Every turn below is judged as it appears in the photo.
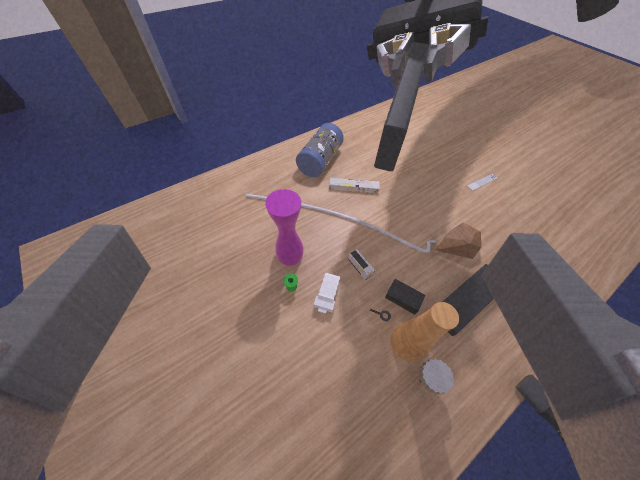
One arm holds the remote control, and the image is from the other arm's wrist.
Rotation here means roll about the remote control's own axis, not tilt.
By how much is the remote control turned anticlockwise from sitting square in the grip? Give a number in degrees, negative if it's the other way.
-20
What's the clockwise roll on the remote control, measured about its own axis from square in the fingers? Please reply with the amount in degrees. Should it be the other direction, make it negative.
+20
